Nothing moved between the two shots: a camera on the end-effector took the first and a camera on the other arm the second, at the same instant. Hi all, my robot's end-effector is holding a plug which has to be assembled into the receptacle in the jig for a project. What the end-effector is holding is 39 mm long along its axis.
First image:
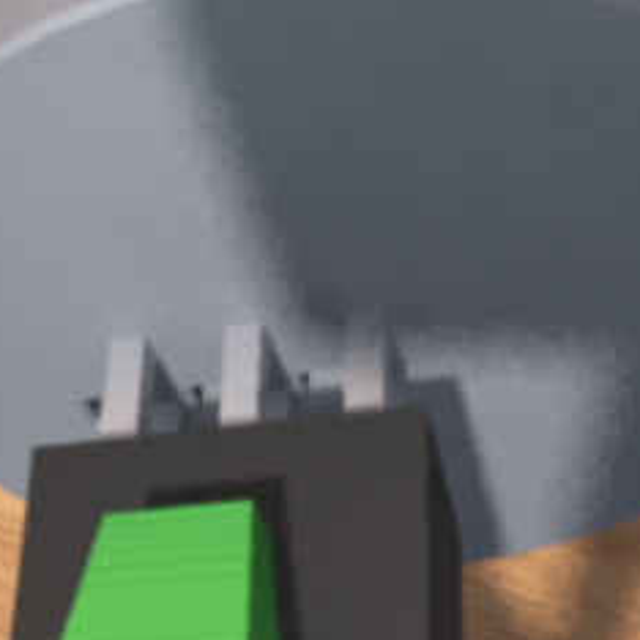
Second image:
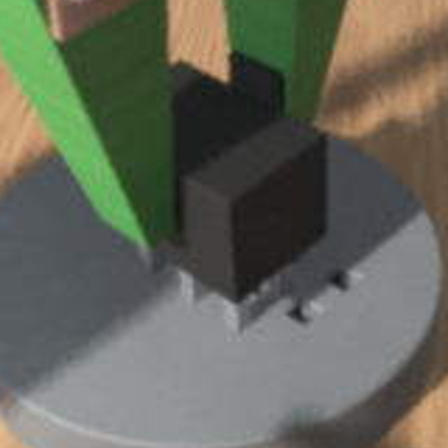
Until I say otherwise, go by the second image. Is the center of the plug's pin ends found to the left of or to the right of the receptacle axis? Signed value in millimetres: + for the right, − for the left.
-12.6

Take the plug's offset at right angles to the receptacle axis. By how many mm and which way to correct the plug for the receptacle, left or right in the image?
12.6 mm right
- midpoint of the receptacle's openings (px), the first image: [231, 428]
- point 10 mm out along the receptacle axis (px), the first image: [227, 508]
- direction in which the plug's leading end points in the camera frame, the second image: [0.13, 0.75, 0.64]
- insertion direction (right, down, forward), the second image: [0.13, 0.76, 0.63]
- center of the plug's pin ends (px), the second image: [215, 278]

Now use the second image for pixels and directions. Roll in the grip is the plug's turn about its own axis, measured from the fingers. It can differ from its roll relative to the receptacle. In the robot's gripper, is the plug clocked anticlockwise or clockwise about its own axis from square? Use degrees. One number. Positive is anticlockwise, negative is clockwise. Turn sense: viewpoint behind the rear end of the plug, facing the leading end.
0.0
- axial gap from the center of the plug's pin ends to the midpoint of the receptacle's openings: 0.4 mm

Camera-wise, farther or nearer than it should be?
Nearer

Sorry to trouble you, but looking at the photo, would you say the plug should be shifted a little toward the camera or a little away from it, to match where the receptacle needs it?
away
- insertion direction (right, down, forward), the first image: [0.03, -0.93, 0.37]
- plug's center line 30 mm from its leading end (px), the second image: [205, 164]
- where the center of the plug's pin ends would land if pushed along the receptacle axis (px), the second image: [215, 279]
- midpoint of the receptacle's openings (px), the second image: [277, 266]
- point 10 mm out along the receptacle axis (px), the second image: [276, 229]
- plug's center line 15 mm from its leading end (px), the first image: [257, 497]
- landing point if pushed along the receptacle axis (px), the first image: [263, 365]
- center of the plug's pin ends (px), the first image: [263, 368]
